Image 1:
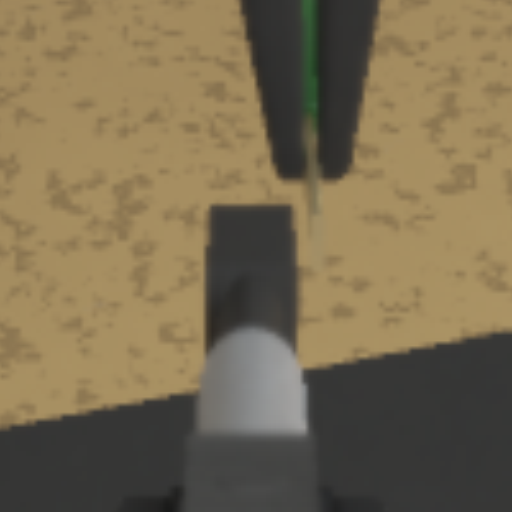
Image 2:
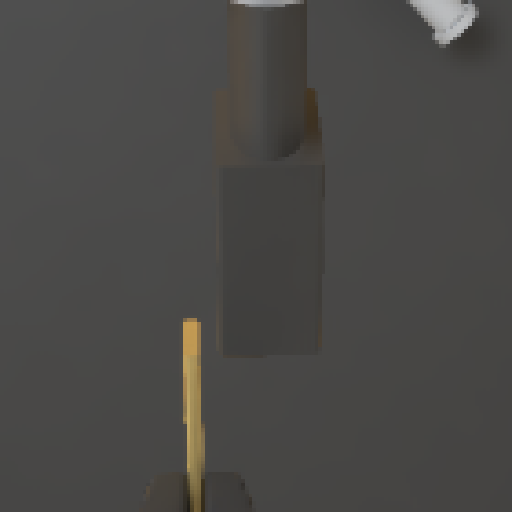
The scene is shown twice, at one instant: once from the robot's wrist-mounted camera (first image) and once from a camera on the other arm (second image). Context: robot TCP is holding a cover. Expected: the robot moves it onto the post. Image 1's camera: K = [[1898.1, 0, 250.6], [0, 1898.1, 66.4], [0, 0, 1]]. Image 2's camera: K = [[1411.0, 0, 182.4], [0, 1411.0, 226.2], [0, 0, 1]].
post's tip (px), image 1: (317, 243)
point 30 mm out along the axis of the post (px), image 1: (328, 374)
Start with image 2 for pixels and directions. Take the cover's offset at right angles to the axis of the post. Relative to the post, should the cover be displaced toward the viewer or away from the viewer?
Toward the viewer
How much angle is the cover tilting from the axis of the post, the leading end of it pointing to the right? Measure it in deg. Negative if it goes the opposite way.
0
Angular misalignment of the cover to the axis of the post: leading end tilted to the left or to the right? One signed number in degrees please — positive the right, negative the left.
0
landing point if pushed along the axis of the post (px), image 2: (267, 324)
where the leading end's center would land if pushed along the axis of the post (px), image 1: (251, 261)
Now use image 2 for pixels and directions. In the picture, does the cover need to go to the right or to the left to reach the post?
It needs to go to the left.
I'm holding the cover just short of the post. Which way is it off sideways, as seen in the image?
Right.
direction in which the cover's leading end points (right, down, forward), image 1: [0.00, -0.23, 0.97]
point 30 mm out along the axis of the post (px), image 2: (180, 45)
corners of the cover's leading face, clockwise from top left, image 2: (217, 269), (311, 267), (321, 356), (218, 358)
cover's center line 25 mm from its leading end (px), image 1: (251, 349)
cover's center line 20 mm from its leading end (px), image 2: (266, 133)
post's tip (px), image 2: (190, 337)
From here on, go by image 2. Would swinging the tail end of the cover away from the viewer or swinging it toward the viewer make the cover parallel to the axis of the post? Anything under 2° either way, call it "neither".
away
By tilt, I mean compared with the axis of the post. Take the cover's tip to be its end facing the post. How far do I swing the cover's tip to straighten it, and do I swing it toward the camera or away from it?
7°, toward the camera
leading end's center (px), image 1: (251, 267)
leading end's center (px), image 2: (266, 311)
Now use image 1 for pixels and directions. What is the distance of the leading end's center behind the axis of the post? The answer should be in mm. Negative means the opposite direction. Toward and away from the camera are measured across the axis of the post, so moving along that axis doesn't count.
+1.9
